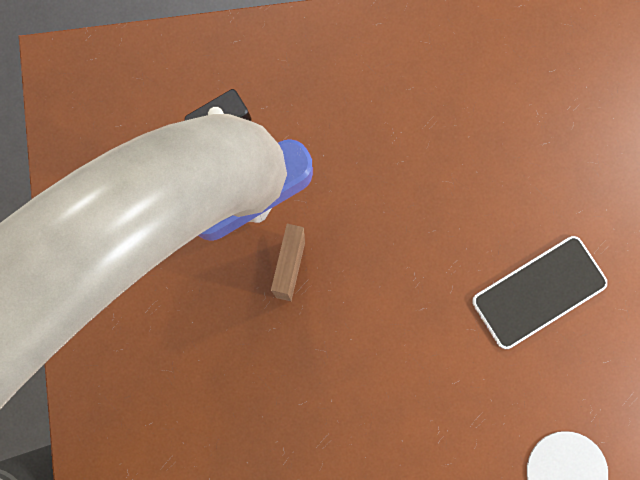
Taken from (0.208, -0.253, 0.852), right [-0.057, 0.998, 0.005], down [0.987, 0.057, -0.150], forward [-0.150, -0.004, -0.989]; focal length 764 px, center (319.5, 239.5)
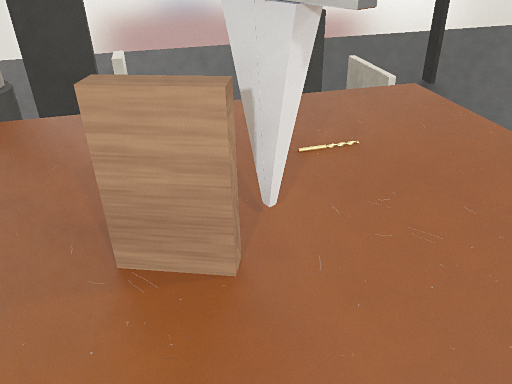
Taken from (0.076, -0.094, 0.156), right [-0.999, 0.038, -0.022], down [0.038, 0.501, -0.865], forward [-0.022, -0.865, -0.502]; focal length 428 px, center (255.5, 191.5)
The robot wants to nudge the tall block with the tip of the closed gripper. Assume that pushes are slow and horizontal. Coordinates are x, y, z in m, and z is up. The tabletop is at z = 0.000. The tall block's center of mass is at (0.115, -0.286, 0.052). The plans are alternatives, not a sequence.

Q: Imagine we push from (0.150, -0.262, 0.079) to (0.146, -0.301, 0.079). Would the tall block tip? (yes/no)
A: yes

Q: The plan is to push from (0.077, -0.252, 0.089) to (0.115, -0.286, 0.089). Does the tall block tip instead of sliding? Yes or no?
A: Yes
